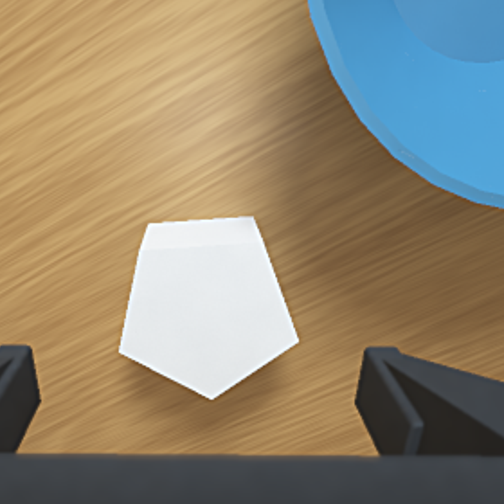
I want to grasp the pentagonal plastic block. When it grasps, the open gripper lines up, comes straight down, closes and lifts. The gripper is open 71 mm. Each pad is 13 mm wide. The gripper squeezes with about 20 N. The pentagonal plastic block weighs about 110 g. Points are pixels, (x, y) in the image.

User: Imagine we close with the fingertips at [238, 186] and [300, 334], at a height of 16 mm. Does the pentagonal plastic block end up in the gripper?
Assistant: Yes.
